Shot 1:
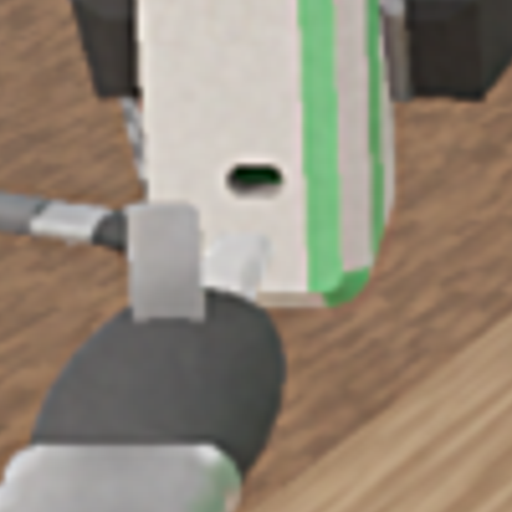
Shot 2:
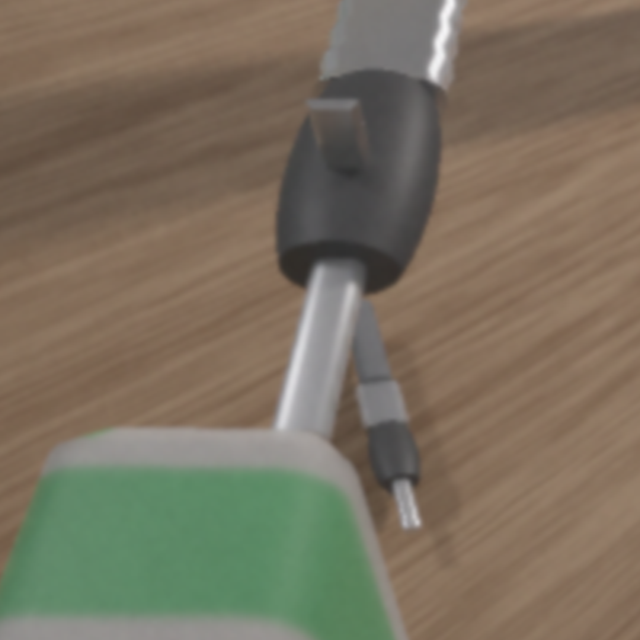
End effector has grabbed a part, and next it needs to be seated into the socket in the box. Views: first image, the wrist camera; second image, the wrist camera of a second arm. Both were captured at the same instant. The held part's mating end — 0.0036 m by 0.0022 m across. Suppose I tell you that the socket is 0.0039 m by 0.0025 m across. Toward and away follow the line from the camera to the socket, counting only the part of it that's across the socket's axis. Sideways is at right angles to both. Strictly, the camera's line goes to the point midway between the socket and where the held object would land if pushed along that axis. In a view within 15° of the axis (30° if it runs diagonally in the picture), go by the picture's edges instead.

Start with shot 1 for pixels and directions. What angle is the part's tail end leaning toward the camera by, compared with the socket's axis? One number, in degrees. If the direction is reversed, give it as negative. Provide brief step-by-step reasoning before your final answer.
If it were straight, the part would be seen about 22° from end-on
It's seen about 22° from end-on
Its tail end leans 22 - 22 = 0°
Answer: 0
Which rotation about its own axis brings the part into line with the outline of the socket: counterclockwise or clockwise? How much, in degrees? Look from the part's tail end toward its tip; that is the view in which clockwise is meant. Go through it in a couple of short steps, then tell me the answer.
Across its tip, its midline runs from (213, 248) to (274, 248)
Matched to the socket, that would run from (213, 248) to (274, 248)
So it's rolled about 0°
Answer: 0°
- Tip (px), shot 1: (243, 248)
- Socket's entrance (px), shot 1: (255, 181)
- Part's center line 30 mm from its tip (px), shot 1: (132, 470)
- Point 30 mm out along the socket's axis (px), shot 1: (157, 364)
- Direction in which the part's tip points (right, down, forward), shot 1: [-0.04, -0.27, 0.96]
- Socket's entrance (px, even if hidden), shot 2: (277, 597)
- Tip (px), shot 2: (299, 440)
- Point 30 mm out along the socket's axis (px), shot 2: (366, 209)
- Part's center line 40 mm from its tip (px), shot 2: (396, 31)
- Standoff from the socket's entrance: 10.9 mm
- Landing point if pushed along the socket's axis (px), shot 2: (260, 602)
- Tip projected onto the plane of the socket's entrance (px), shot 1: (272, 191)
